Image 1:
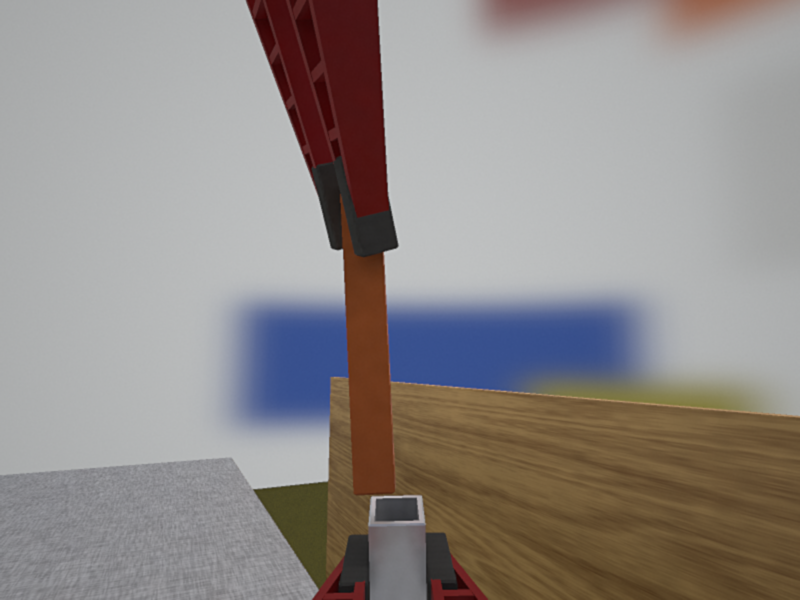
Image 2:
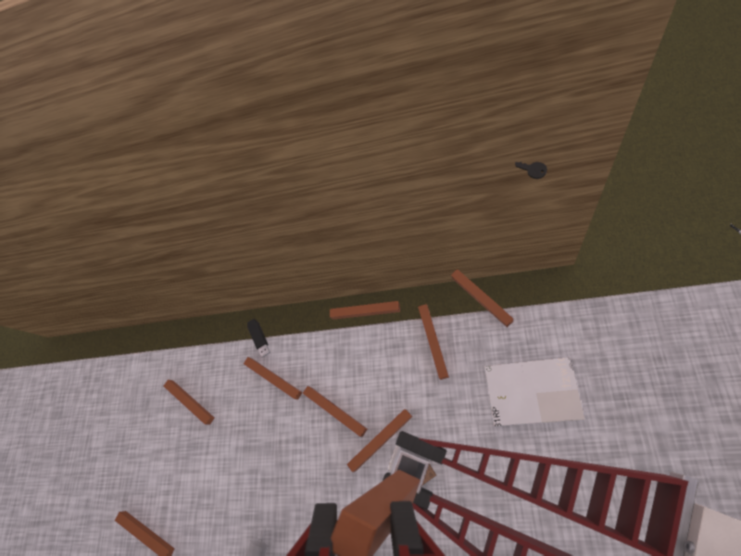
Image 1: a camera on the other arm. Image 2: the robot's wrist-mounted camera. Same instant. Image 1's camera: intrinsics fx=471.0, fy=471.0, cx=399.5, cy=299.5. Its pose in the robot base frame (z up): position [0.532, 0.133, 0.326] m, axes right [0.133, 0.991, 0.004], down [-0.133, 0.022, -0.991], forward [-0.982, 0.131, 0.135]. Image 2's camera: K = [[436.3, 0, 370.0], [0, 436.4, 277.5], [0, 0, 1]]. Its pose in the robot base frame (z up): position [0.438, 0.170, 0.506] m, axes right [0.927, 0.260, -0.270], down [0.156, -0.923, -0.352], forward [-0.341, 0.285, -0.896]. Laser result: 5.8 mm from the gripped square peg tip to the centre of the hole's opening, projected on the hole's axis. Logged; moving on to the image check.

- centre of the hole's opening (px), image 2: (409, 471)
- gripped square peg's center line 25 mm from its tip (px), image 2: (395, 496)
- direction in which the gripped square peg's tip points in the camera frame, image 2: [0.24, 0.28, 0.93]
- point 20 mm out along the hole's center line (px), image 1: (395, 436)
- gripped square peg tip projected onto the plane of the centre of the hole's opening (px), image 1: (376, 509)
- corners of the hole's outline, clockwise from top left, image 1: (375, 498), (416, 497), (419, 520), (374, 521)
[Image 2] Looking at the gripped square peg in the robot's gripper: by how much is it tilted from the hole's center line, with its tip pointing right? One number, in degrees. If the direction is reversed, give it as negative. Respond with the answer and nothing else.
+10.1
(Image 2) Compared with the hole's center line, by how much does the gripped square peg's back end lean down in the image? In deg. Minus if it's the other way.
-1.9
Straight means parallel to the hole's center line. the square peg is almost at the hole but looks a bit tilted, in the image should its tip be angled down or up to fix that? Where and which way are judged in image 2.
its tip should be angled up.
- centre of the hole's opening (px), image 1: (396, 509)
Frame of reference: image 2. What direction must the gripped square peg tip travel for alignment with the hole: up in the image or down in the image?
up
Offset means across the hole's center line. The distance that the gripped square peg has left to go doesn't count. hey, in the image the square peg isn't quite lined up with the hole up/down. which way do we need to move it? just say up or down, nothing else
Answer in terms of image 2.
up
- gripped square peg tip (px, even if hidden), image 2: (405, 486)
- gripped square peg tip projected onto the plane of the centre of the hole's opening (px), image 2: (405, 483)
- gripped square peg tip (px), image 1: (375, 488)
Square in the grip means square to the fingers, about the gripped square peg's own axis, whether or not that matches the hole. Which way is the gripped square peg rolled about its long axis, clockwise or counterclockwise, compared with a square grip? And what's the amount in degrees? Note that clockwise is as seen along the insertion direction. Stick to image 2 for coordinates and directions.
23.5° clockwise
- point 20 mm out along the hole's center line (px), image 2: (410, 479)
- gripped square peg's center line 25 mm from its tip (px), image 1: (371, 393)
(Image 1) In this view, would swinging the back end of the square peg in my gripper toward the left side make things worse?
Yes
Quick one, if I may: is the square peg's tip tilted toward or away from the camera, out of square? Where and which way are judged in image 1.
Toward
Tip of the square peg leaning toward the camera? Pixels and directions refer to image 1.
Yes
